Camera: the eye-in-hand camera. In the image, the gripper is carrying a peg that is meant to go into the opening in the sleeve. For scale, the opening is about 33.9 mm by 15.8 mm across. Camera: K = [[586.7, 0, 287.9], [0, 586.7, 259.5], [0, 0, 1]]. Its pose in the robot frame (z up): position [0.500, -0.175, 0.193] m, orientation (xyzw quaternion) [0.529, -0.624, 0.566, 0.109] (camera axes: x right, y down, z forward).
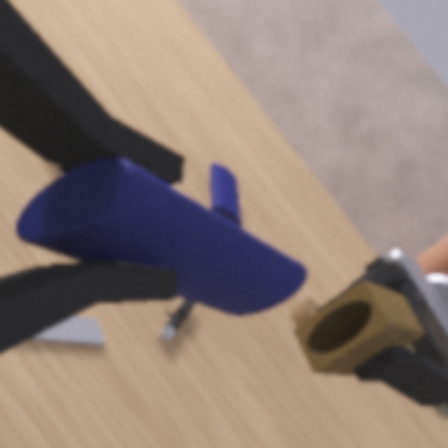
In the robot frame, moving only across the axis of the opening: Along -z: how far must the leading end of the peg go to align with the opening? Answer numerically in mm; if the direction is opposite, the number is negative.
9.3

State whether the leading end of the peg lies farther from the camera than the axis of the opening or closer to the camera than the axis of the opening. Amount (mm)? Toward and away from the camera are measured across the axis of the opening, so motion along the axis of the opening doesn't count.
6.5 mm closer

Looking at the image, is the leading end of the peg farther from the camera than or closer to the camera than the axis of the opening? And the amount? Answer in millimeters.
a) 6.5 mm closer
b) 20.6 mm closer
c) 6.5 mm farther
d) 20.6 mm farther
a

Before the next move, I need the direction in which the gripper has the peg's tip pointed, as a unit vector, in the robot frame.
[-0.03, -1.00, -0.09]

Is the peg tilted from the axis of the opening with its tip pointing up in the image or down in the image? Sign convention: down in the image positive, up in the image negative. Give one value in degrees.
5.1

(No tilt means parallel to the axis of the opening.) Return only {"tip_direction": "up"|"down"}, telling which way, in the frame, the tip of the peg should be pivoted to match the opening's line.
{"tip_direction": "up"}

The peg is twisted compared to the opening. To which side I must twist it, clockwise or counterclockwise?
Counterclockwise

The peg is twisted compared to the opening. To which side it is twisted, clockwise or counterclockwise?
Clockwise

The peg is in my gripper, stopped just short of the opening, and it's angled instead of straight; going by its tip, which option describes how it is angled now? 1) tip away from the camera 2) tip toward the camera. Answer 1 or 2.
1

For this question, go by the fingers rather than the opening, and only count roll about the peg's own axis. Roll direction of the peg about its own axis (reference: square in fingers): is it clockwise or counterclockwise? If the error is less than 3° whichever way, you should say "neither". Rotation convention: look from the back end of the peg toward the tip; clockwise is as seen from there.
counterclockwise

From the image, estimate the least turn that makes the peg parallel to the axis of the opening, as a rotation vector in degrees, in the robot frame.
[-5, 0, 2]

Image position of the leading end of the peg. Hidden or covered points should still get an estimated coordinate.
[262, 289]

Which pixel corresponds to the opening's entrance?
[338, 327]

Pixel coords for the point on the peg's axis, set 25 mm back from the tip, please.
[216, 267]

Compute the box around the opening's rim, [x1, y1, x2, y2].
[306, 300, 372, 353]

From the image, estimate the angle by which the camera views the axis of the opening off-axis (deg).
28.3

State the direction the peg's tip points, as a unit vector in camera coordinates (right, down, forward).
[0.48, 0.28, 0.83]

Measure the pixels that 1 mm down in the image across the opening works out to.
2.4

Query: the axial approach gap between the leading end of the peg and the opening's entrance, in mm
67.1

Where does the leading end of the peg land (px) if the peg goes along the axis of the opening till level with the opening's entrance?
[356, 314]

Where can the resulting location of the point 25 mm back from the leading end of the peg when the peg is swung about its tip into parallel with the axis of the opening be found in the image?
[211, 274]
